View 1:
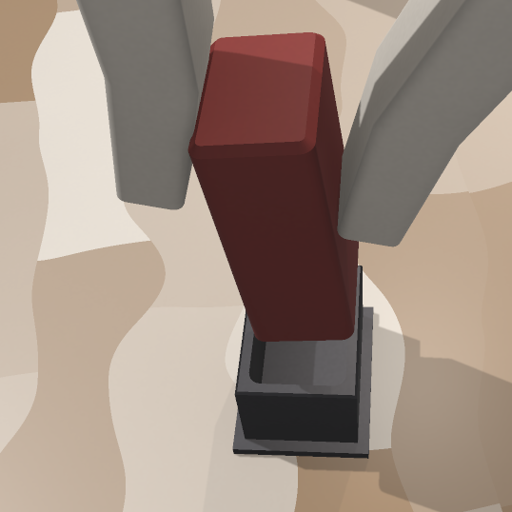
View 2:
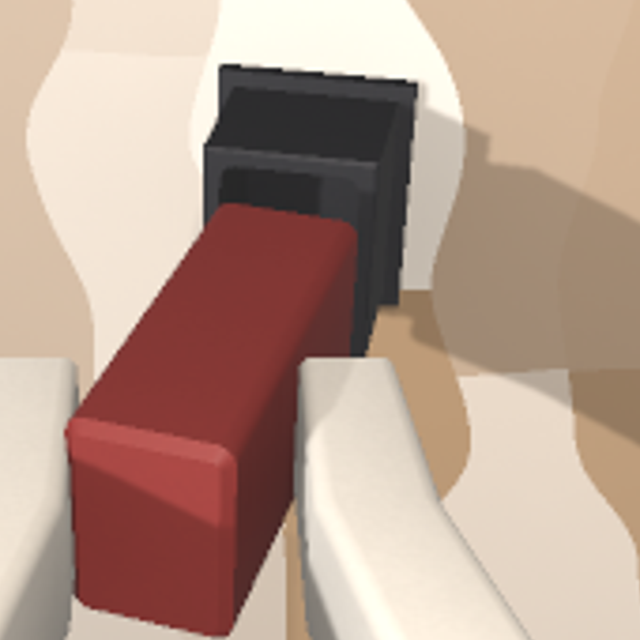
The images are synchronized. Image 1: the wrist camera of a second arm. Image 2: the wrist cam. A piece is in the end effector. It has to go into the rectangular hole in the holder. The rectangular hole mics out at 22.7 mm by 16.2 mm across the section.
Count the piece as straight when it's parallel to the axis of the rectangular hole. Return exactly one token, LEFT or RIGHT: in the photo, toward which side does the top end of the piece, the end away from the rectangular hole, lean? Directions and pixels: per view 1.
LEFT

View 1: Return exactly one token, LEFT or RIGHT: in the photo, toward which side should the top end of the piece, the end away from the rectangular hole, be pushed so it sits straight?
RIGHT

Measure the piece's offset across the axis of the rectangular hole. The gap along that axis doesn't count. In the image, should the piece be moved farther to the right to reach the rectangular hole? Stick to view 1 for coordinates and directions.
No

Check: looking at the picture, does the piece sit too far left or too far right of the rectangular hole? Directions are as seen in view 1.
Too far right

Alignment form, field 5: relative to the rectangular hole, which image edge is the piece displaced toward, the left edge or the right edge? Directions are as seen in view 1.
Right edge

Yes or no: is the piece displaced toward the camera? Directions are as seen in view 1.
No

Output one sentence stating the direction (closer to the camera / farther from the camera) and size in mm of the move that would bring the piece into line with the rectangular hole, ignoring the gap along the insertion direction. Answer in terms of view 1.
Move it 1.0 mm closer to the camera.
